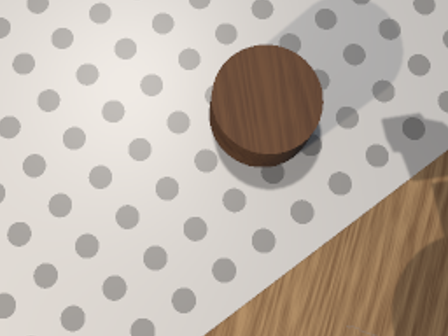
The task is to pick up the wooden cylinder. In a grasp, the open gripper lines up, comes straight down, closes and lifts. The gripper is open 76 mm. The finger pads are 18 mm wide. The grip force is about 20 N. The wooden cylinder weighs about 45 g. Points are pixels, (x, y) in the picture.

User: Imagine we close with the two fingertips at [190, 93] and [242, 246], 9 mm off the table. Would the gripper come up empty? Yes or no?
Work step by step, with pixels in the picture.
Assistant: Way in: clear.
The fingers overlap it by 27 mm from their tips.
They only catch its edge, so the first finger pushes it aside.
Answer: Yes
